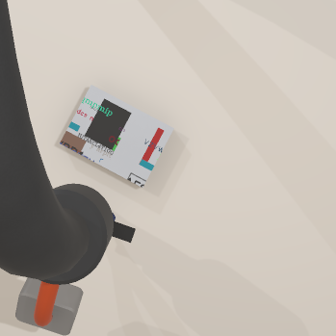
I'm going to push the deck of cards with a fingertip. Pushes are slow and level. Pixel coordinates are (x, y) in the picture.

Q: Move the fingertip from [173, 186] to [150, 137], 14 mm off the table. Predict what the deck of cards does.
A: It slides, and turns counterclockwise by about 15° (seen from above).
